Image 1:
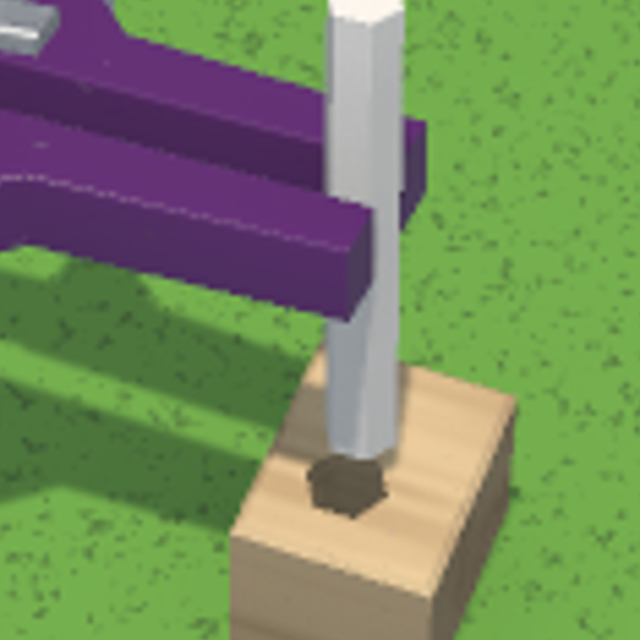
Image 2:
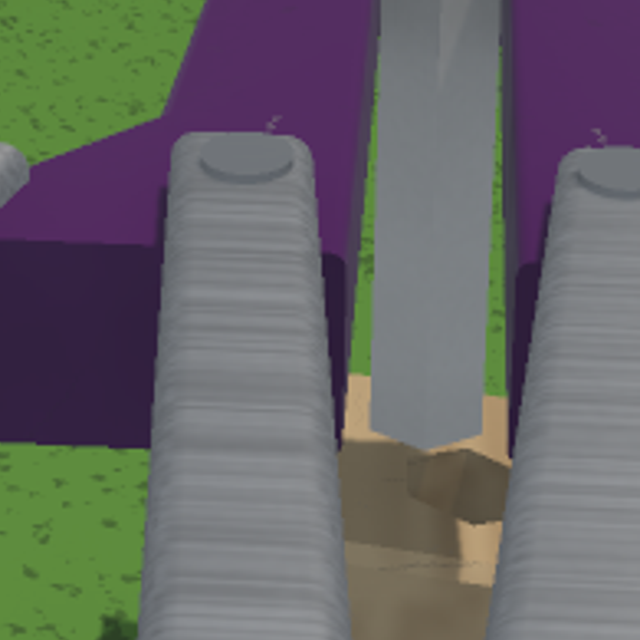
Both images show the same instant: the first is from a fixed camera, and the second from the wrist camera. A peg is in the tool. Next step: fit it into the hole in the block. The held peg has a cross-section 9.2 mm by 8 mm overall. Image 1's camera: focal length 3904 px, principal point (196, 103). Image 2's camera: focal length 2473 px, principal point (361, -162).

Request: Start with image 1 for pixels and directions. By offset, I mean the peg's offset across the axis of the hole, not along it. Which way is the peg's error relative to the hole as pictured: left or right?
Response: Right
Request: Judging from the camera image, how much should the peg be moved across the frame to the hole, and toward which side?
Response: 1.5 mm toward the left
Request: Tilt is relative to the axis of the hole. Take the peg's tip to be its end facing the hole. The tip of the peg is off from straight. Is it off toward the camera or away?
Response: toward
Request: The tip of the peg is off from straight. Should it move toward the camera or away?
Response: away
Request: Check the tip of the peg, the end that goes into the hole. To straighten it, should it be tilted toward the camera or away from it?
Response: Away from it
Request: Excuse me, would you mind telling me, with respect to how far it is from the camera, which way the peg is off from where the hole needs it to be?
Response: Too far from the camera
